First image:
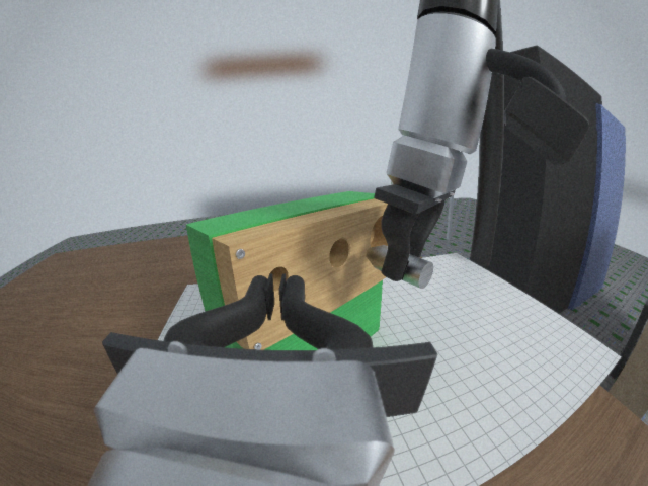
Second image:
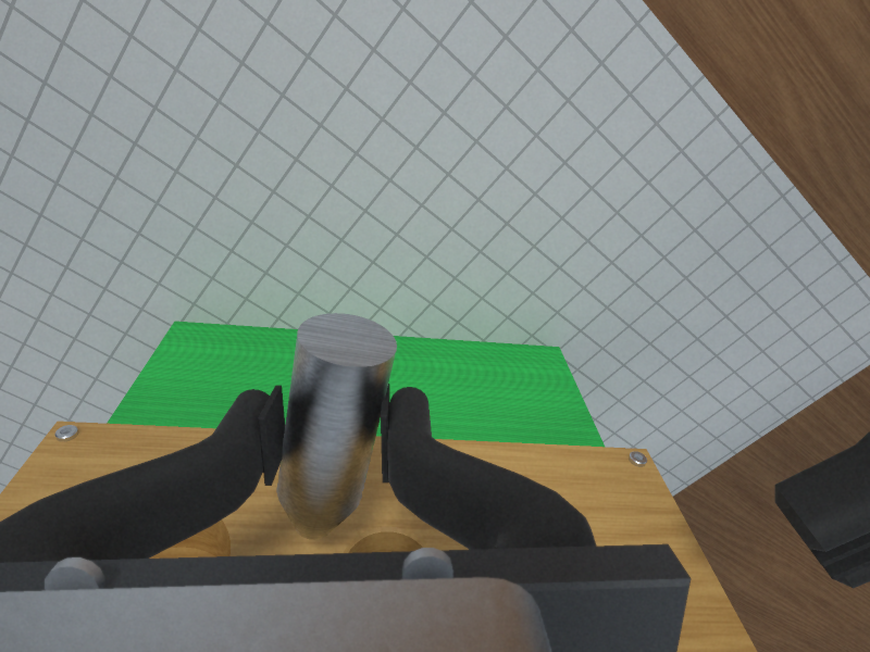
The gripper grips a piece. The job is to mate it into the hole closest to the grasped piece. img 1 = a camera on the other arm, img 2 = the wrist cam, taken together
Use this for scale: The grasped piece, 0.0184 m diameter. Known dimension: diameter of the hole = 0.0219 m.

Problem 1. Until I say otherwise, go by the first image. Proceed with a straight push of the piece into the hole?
Not yet. Swing the piece's tail end 5° toward the top of the picture and 5° to the far side, pivoting on its tip. Move the piece 6.2 mm toward the bottom of the picture and 17.1 mm to the near side. Then guide it straight in.
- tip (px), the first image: (369, 252)
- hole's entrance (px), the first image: (340, 253)
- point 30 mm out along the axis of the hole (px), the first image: (374, 263)
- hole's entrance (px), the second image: (388, 568)
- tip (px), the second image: (313, 523)
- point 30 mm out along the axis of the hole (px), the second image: (399, 482)
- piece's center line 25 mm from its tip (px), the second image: (329, 441)
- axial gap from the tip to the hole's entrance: 13.4 mm
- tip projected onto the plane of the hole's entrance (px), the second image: (313, 559)
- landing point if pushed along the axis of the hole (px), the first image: (355, 249)
